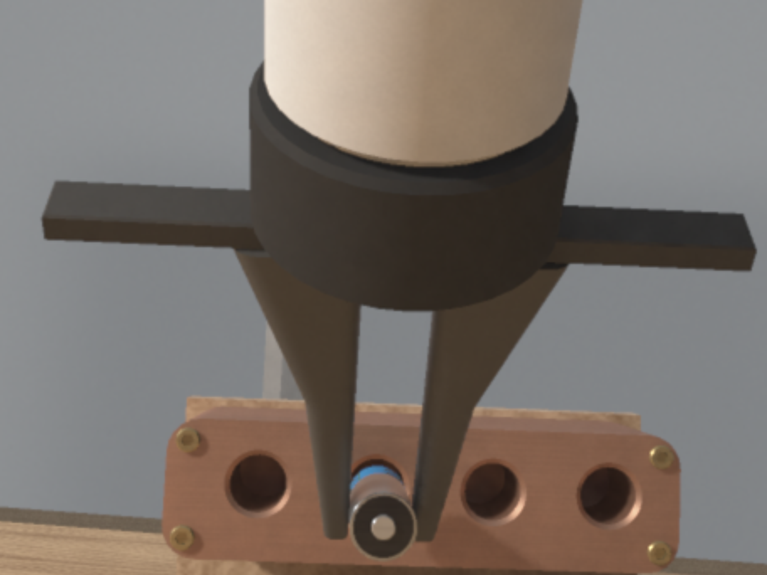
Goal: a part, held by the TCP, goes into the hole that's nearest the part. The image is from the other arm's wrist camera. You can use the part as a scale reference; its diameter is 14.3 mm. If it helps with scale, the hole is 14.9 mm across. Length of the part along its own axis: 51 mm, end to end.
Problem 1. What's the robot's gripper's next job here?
It's lined up and straight, so guide it straight in.
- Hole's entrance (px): (376, 488)
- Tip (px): (377, 495)
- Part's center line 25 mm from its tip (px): (380, 509)
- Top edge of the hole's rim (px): (376, 459)
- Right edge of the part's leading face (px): (405, 494)
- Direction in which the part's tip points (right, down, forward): [-0.06, 0.10, 0.99]
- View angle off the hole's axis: 7°
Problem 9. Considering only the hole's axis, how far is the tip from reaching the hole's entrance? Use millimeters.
Unclear from nearly end-on: probably 0 to 27 mm. A side view would settle it.
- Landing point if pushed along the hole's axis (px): (375, 488)
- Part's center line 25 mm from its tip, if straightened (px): (380, 509)
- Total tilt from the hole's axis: 0°
